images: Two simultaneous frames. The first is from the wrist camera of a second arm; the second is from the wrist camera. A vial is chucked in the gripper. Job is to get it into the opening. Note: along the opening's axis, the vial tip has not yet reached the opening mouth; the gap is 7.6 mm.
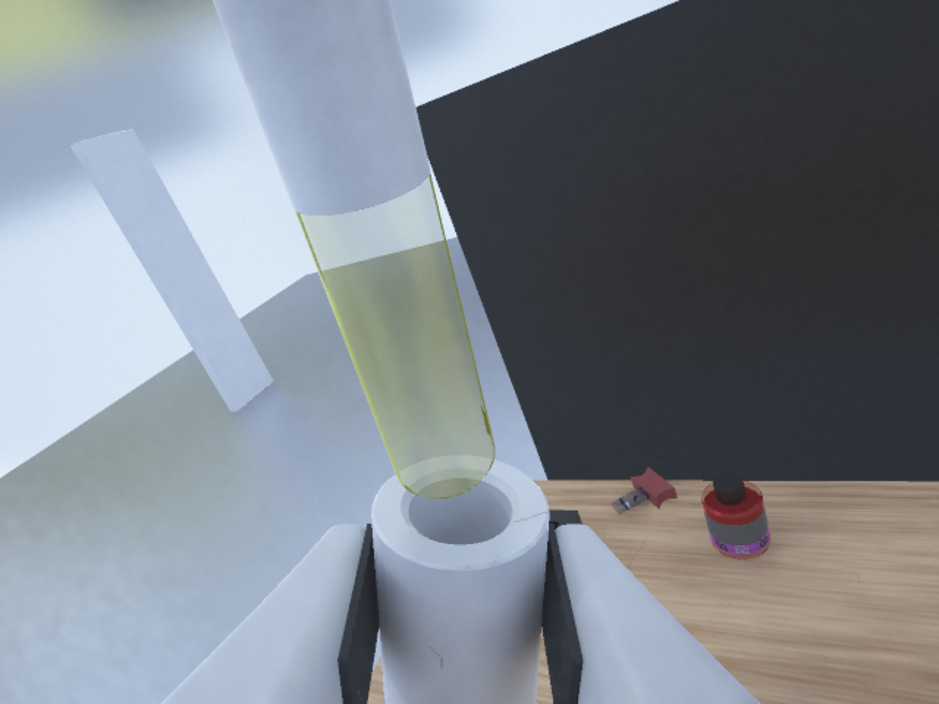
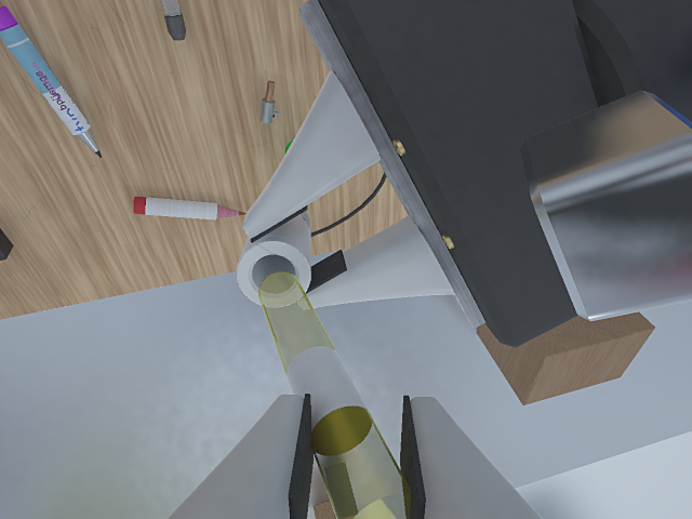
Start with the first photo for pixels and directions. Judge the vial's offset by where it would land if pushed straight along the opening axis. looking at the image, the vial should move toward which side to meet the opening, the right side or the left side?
the right side

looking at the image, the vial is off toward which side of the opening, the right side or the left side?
the left side

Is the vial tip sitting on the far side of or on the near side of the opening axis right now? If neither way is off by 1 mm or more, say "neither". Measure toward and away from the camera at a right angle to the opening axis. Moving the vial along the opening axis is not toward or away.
near side

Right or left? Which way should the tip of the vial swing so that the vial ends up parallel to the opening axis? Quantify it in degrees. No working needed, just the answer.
12° left

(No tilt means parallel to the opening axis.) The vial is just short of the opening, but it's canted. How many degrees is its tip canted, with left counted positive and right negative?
-12°

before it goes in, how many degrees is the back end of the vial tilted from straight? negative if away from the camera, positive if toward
+12°

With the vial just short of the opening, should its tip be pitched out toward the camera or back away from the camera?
Out toward the camera
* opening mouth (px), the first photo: (460, 502)
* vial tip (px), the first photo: (446, 462)
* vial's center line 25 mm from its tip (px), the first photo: (397, 301)
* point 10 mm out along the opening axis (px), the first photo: (460, 440)
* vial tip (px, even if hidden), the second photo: (278, 289)
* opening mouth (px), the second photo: (273, 276)
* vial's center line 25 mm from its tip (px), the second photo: (299, 336)
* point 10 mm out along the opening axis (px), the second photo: (271, 290)
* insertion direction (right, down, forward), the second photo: [-0.06, -0.39, 0.92]
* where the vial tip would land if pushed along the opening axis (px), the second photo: (280, 278)
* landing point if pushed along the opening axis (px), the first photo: (447, 509)

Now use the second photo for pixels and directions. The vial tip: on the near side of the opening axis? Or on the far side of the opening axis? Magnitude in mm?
0 mm
